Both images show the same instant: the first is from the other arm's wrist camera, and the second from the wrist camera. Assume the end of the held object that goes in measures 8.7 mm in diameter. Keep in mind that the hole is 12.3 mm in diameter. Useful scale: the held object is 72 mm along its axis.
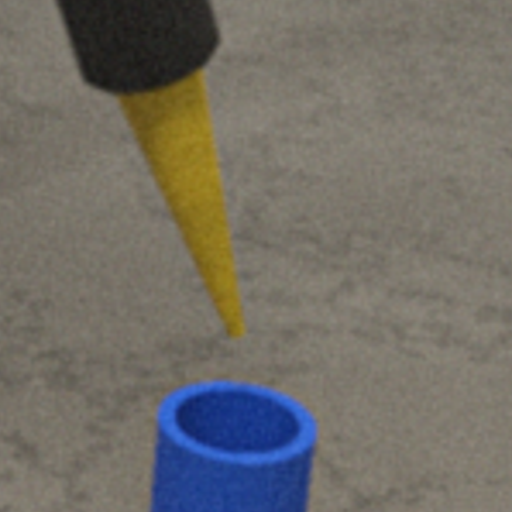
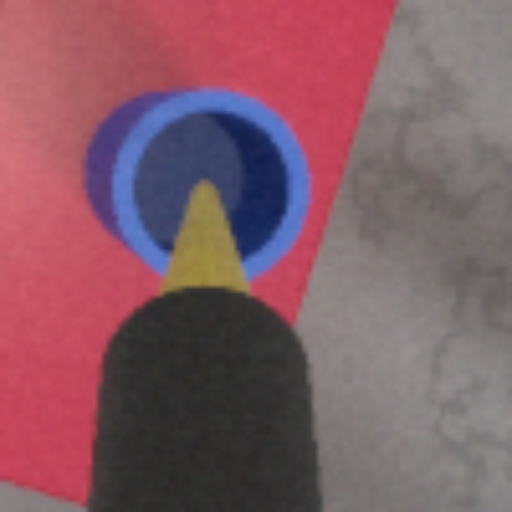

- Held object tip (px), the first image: (236, 332)
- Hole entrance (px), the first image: (237, 421)
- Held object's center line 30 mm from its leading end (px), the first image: (152, 63)
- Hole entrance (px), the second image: (211, 188)
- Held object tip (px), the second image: (204, 192)
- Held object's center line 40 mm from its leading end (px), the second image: (204, 453)
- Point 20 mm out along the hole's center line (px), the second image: (243, 199)
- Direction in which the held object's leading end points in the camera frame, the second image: [0.00, -0.30, 0.95]
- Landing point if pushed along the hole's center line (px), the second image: (192, 188)
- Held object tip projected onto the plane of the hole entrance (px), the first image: (228, 413)
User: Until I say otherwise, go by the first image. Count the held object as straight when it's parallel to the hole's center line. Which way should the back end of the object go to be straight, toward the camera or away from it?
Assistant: Away from the camera, by 8°.
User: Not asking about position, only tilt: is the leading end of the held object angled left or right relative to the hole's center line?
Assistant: Right
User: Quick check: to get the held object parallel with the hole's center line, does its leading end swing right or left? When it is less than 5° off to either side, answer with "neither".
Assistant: Left
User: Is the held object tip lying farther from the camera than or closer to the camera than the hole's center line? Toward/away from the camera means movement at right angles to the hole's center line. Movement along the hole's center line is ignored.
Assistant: Farther
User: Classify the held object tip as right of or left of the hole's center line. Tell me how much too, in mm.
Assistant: Left, 0.9 mm
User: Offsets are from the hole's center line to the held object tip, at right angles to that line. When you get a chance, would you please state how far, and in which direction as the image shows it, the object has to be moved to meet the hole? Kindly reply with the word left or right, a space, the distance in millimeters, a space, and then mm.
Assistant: right 0.9 mm
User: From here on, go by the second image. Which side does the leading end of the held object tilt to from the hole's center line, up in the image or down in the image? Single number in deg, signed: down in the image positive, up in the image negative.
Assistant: -20
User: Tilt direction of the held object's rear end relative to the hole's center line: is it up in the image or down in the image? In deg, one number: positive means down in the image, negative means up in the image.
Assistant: 20
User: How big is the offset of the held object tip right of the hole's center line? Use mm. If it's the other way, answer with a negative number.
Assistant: -1.5
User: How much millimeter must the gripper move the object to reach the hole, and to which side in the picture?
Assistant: 1.5 mm to the right
